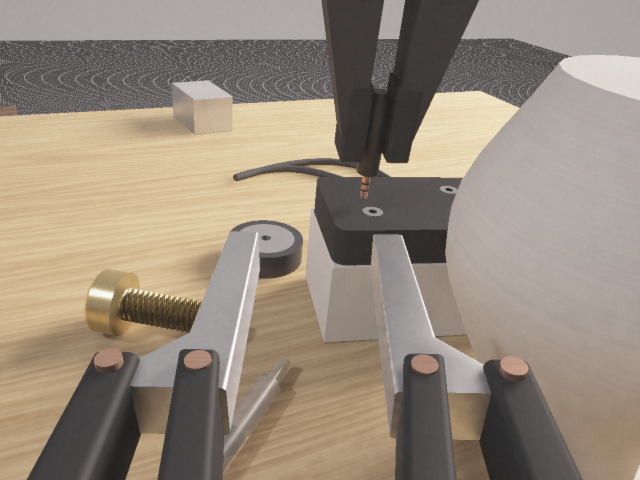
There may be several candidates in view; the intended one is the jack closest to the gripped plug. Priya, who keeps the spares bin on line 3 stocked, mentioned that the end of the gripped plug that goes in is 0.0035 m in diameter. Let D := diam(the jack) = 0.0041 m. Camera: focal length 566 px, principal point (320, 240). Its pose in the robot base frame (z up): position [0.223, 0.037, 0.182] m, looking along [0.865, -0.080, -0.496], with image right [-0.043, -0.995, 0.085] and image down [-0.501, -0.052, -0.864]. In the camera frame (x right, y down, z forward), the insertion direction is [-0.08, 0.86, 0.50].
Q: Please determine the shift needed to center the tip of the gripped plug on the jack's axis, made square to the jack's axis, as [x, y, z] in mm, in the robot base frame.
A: [-5.1, -4.6, 0.0]
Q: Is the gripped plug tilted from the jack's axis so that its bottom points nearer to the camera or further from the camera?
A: Further
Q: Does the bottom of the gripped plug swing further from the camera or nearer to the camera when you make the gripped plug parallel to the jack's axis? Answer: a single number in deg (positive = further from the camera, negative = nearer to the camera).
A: -6
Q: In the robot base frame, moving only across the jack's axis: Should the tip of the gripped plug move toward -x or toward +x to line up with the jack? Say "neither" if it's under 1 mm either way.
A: -x
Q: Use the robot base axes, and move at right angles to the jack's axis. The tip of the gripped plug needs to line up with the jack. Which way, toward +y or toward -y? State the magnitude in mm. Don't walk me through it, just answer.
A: -y, 4.6 mm
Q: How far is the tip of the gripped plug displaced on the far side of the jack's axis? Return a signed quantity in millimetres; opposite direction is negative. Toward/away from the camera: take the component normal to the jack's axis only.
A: 4.2
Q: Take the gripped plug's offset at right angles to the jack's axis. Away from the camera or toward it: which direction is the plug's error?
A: Away from the camera.
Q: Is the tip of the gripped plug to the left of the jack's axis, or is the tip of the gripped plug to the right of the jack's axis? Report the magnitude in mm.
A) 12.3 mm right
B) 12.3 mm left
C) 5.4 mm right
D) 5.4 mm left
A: D
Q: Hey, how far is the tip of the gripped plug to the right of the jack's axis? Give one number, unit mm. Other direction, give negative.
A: -5.4
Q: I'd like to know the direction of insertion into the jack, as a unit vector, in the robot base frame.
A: [0.00, 0.00, -1.00]
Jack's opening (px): (372, 211)
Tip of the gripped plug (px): (363, 197)
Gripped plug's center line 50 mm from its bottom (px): (379, 96)
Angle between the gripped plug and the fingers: 0 degrees
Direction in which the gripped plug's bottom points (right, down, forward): [-0.09, 0.81, 0.58]
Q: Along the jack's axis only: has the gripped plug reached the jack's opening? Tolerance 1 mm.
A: No
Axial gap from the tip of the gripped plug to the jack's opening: 4.5 mm
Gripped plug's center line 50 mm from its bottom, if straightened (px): (377, 92)
